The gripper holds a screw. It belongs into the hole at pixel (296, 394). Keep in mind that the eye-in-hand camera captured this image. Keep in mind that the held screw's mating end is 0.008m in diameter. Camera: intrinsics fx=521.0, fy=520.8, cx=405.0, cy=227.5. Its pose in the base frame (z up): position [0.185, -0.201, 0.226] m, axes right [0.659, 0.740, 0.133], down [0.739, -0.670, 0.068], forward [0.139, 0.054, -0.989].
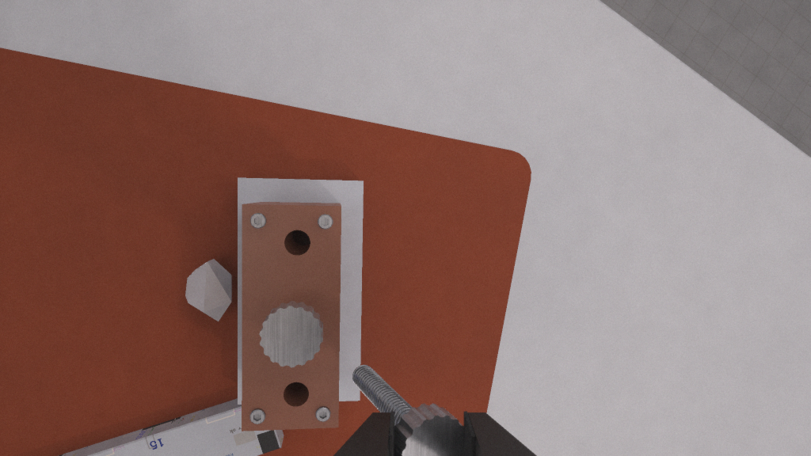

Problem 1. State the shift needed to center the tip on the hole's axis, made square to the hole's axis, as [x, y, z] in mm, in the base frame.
[-10.5, -21.7, 0.0]

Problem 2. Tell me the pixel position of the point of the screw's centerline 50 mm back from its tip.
(424, 440)

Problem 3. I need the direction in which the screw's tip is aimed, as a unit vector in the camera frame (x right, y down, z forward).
[-0.41, -0.09, 0.91]

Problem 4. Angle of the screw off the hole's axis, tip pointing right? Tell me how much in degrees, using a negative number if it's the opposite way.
-16

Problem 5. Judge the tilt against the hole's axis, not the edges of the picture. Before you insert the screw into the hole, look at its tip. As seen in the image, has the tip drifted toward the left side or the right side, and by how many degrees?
The left side, 16 degrees

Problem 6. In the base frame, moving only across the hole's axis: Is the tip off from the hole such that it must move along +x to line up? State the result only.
No

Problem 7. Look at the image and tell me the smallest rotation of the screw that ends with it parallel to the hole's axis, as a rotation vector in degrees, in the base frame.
[11, -12, 0]

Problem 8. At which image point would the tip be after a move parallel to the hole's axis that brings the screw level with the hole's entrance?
(362, 373)

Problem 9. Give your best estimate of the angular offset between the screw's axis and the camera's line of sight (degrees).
28°

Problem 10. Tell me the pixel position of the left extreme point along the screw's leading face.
(352, 376)

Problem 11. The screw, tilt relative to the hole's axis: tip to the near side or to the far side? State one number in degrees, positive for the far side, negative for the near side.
-1

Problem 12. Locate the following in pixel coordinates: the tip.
(362, 375)

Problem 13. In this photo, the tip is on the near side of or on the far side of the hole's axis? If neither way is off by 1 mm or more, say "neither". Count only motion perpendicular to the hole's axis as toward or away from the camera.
Near side

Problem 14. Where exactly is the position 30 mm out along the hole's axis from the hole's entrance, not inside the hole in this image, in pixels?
(288, 433)

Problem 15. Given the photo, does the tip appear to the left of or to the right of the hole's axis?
Right

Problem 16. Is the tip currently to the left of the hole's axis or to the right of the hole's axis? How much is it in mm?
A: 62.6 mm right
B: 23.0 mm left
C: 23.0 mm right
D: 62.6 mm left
C
